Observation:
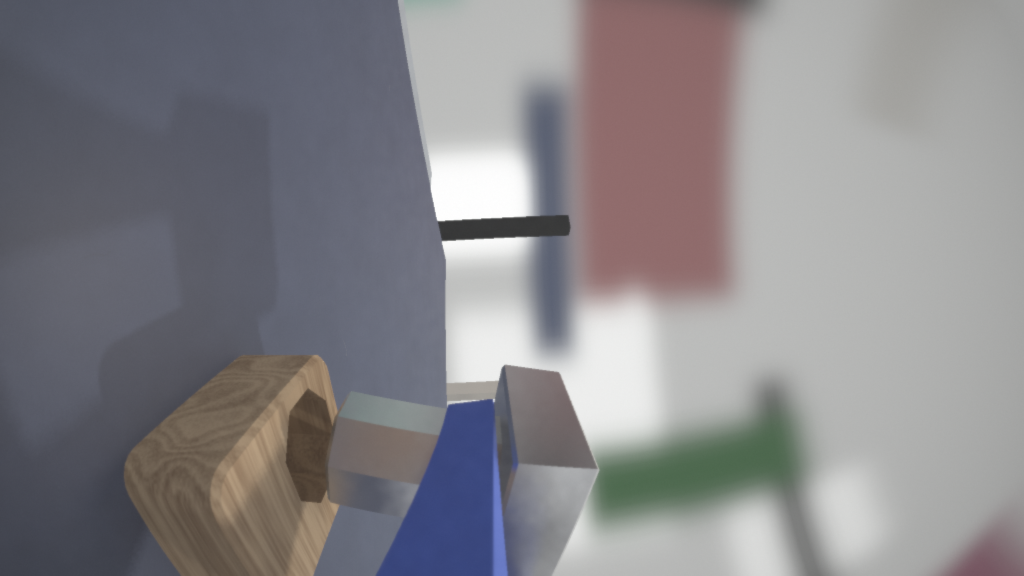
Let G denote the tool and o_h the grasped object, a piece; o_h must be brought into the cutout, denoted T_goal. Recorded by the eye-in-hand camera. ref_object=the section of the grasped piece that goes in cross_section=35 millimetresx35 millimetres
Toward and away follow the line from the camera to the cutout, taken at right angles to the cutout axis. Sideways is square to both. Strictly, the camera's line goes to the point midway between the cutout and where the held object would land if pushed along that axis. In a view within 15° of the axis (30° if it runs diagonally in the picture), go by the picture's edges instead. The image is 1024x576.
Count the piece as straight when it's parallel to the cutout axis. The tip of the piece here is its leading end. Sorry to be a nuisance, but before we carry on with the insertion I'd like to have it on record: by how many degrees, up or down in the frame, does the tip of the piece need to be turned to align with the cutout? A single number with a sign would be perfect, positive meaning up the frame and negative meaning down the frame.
-10.3°
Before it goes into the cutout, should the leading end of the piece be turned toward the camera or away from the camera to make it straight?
away
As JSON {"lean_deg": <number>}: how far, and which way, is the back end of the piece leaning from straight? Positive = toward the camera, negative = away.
{"lean_deg": -8.6}
